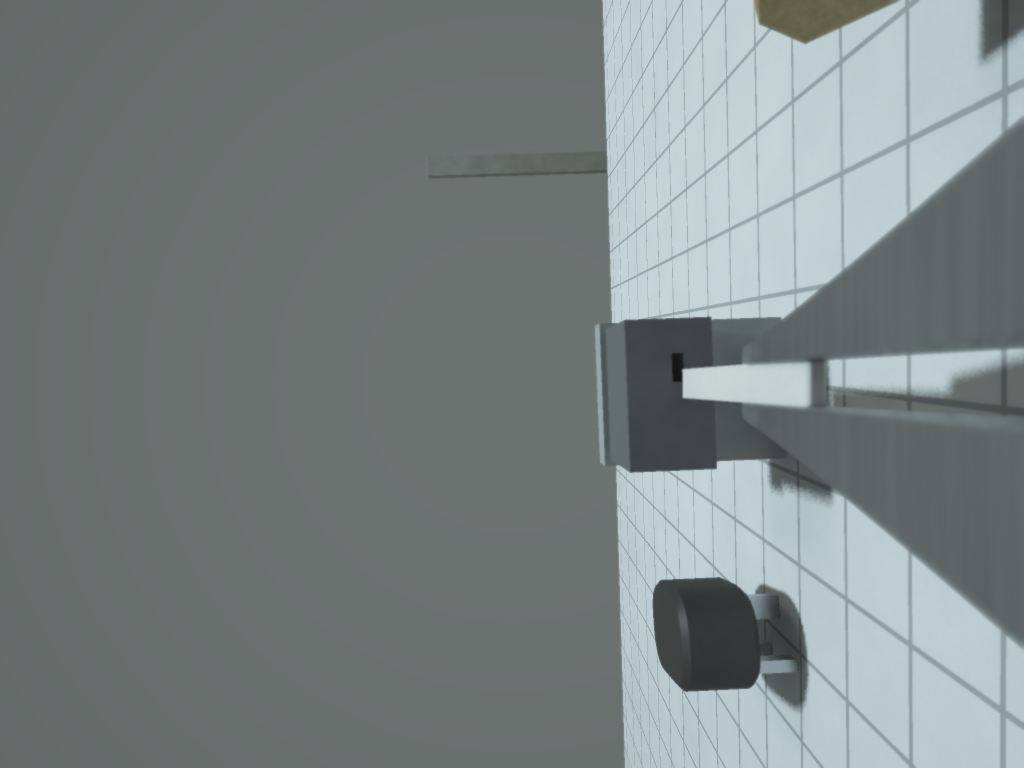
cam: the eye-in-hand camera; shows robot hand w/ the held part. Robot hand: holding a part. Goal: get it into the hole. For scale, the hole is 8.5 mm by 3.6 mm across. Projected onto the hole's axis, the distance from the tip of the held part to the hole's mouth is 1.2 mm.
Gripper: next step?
Turn the part 2 degrees anticlockwise, as seen from its back end. Move the part 5 mm toward the top of the picture and 2 mm nearer to the camera. Then slide it straight in.
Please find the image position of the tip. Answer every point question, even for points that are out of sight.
(688, 383)
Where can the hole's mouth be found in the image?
(678, 367)
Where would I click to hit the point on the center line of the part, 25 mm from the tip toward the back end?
(716, 383)
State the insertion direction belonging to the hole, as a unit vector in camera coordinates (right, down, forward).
[-0.02, 0.00, 1.00]
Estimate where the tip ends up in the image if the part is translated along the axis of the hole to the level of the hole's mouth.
(686, 383)
